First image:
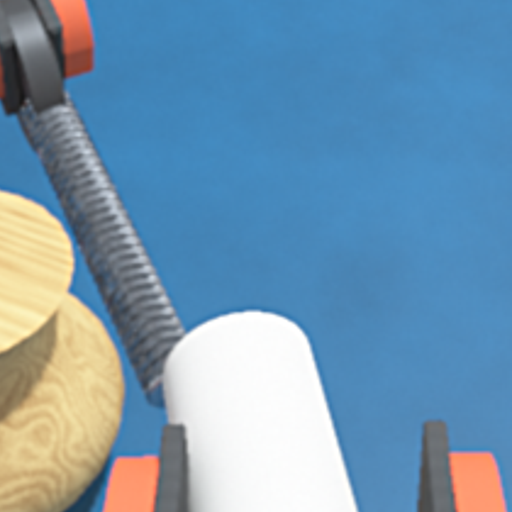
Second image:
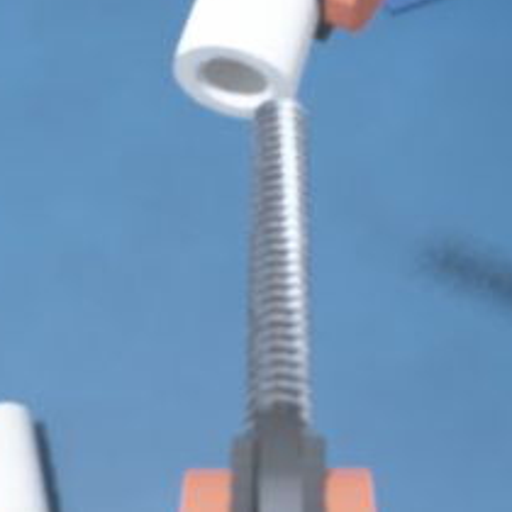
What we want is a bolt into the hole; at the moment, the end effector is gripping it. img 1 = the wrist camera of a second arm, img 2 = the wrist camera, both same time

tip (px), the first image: (177, 388)
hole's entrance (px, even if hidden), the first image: (237, 367)
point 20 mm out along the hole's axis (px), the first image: (191, 160)
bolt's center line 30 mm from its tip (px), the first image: (30, 73)
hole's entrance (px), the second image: (233, 82)
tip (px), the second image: (280, 112)
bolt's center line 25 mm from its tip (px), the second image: (278, 439)
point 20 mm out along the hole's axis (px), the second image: (144, 342)
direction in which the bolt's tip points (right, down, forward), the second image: [-0.02, -0.66, 0.75]
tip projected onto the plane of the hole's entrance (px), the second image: (282, 105)
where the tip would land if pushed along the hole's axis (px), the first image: (178, 397)
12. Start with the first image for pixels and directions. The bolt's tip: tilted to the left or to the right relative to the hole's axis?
right
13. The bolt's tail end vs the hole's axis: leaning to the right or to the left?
left
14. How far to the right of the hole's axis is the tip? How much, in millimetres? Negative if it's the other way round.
-3.8
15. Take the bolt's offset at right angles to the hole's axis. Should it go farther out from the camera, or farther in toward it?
Farther in toward the camera, 1.3 mm.
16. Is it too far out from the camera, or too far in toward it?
Too far out from the camera, 1.3 mm.
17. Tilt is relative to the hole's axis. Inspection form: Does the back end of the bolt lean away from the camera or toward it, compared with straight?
The back end leans 10.7° toward the camera.
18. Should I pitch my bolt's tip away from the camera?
No.
